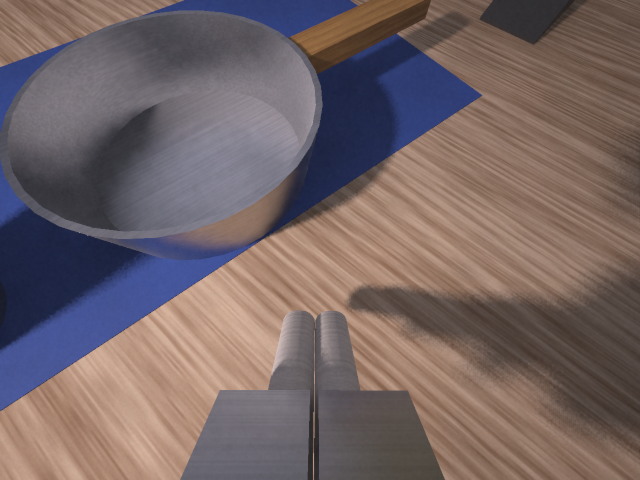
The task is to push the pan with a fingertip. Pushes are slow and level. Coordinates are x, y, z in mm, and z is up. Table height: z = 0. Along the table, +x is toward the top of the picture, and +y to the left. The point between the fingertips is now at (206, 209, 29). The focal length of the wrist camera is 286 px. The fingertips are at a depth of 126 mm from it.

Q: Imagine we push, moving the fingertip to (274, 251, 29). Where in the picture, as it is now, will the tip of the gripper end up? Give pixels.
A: (238, 188)

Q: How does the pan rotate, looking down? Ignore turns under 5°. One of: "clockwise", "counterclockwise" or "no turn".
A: no turn
